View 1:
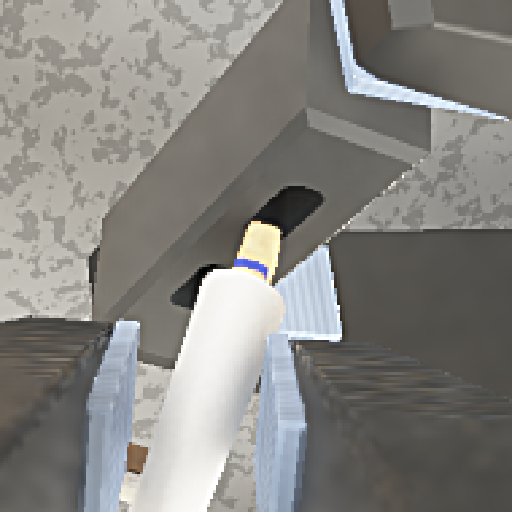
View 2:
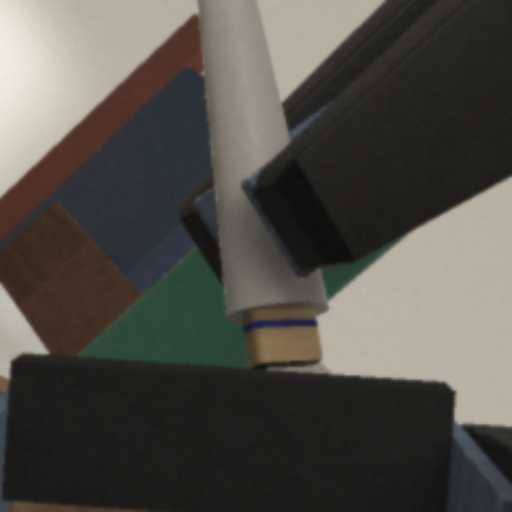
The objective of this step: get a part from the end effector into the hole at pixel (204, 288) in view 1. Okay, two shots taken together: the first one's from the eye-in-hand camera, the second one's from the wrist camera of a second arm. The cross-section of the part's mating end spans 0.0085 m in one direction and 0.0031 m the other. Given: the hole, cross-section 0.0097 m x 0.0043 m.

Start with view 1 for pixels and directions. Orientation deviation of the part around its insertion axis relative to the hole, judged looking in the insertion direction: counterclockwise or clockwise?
counterclockwise

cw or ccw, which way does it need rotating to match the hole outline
cw

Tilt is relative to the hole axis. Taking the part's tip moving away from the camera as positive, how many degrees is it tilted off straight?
-7.2°

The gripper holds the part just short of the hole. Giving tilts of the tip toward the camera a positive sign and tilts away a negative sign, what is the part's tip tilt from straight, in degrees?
+7.2°

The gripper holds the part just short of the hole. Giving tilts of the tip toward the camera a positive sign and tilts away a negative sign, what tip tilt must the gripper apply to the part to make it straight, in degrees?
-7.2°

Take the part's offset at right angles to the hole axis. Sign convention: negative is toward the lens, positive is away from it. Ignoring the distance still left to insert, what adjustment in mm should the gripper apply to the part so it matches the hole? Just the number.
10.9

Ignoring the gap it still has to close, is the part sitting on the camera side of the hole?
Yes

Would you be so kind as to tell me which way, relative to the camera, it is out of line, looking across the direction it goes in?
Toward the camera

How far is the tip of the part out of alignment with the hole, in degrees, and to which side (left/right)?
14.8 degrees, right

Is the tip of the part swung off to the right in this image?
Yes.

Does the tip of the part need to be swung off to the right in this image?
No.

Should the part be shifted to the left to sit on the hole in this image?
Yes

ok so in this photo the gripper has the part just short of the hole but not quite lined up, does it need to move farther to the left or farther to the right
farther to the left
